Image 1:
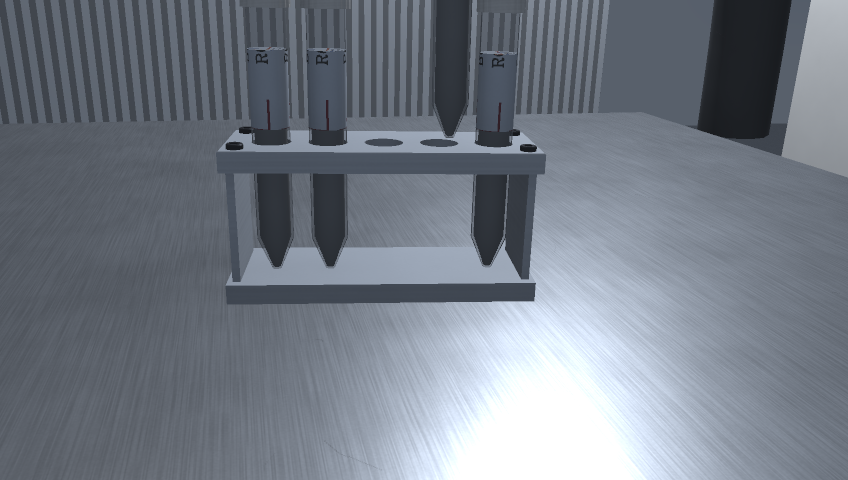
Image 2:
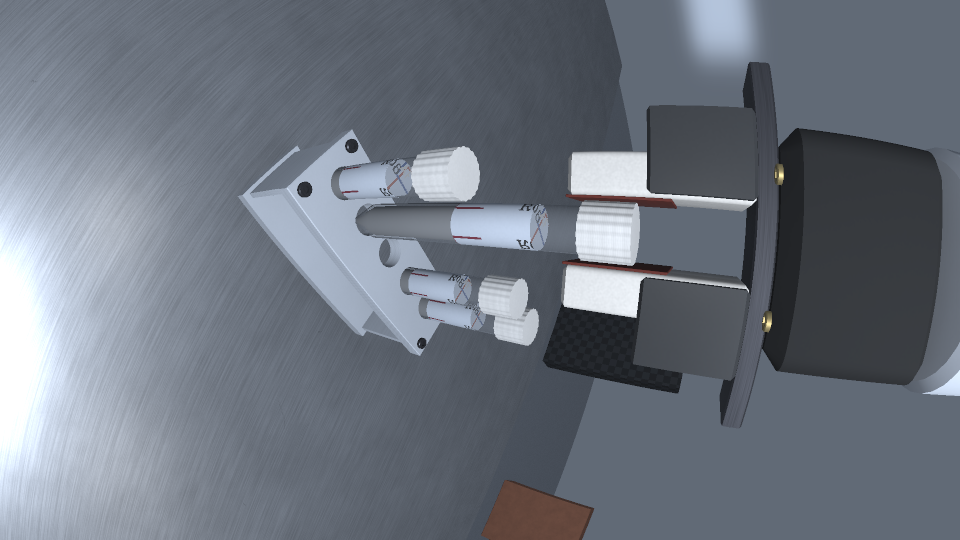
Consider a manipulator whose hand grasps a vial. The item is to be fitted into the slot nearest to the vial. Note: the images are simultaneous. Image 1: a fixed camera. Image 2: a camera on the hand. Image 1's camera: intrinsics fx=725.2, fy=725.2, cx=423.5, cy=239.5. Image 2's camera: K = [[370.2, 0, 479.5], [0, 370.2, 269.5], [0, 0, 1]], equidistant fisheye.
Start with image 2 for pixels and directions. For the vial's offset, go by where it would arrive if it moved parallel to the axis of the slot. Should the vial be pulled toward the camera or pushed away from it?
pushed
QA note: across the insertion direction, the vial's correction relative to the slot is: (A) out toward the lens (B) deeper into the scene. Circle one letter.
B
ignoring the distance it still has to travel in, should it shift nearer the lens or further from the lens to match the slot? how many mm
further from the lens, 7 mm
